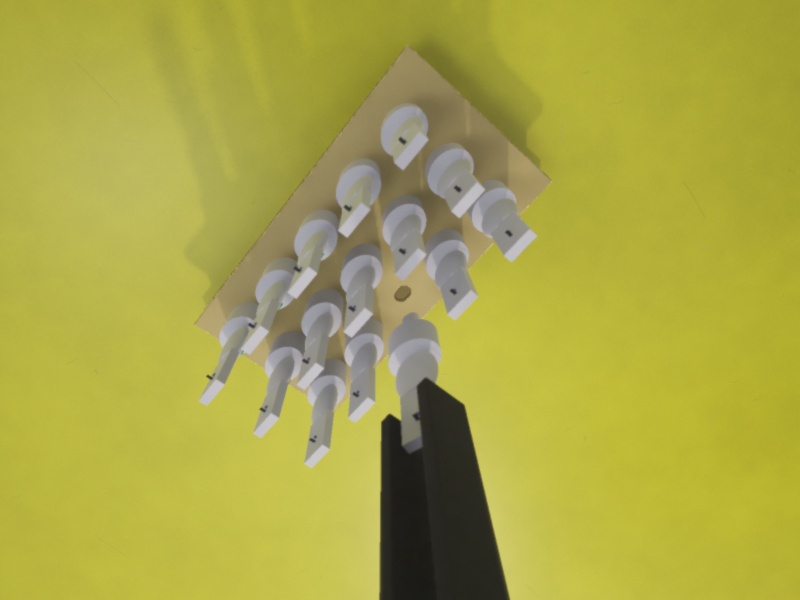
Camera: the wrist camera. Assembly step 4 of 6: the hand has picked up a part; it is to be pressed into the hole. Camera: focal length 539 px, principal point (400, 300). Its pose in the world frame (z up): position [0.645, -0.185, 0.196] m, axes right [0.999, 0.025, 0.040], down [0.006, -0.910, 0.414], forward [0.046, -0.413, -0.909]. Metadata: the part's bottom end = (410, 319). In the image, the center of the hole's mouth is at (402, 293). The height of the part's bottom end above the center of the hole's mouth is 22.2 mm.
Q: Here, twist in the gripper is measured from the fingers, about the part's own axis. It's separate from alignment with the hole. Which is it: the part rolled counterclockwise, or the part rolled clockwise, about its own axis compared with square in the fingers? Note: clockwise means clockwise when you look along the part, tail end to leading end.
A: clockwise

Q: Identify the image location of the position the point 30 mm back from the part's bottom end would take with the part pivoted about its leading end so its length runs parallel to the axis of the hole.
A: (416, 367)

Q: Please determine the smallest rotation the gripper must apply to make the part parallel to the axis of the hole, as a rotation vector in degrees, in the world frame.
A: [-1, 1, 0]

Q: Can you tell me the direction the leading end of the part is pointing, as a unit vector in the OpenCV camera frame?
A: [-0.03, -0.42, 0.91]

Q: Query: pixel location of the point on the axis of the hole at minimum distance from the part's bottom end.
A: (405, 321)

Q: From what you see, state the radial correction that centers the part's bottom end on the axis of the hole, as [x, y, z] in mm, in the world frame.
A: [-1.6, -0.7, 0.0]

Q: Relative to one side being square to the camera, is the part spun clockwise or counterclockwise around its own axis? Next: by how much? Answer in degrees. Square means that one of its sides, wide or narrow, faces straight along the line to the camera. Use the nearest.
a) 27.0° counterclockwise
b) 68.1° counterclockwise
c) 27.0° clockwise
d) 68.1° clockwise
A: a

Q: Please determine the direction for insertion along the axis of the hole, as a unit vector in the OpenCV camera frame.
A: [-0.04, -0.41, 0.91]

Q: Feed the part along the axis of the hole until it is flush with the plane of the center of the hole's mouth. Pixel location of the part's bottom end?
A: (407, 291)

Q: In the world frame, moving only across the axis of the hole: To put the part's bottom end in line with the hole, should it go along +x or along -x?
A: -x

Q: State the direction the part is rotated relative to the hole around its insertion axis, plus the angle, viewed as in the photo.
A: clockwise, 17.1°

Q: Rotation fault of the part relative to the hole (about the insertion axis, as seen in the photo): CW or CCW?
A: CW

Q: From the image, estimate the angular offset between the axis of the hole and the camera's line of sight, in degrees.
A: 23.9°

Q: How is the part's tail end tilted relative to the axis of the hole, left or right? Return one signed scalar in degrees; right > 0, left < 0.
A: -0.7

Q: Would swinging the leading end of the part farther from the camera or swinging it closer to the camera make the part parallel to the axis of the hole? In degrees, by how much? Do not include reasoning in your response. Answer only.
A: farther, 0.5°

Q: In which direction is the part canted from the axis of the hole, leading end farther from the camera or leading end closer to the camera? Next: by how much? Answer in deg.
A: closer, 0.5°

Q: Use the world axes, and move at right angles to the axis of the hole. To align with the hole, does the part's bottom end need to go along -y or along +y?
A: -y

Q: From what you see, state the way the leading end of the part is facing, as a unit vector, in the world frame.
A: [0.01, 0.01, -1.00]

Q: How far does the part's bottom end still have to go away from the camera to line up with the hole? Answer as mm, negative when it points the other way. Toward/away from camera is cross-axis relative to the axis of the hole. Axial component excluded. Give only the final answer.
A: 0

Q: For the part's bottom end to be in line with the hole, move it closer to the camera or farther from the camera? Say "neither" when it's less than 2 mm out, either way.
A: neither
